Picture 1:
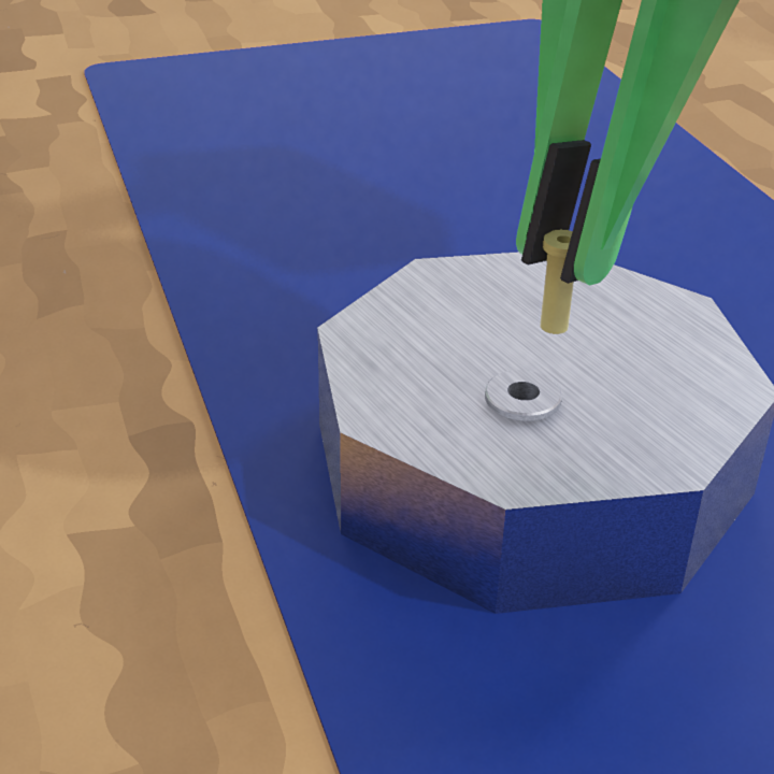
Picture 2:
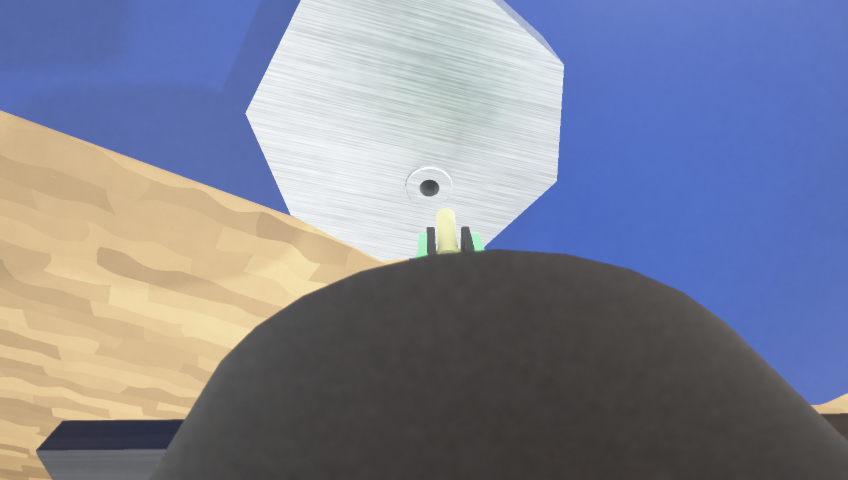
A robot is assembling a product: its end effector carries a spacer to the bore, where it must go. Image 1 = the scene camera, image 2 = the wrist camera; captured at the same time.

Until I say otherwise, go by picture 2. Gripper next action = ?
Move the spacer 5 mm to the left and 2 mm further from the camera. Then guide it straight in.
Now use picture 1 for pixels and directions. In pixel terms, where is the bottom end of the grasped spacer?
(554, 326)
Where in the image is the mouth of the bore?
(523, 390)
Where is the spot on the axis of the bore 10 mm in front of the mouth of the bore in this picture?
(527, 354)
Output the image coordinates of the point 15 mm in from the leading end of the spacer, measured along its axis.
(561, 266)
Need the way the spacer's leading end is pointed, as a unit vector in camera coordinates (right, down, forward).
[-0.02, 0.81, 0.59]
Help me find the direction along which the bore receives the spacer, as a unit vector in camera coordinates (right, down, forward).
[-0.02, 0.81, 0.59]
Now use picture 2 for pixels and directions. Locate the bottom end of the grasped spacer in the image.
(445, 215)
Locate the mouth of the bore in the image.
(429, 188)
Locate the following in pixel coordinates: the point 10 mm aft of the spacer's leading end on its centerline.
(446, 235)
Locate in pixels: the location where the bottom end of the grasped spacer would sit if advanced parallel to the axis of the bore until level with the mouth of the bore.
(443, 183)
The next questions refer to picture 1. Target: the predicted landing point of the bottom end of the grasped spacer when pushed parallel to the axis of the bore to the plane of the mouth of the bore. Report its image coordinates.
(545, 396)
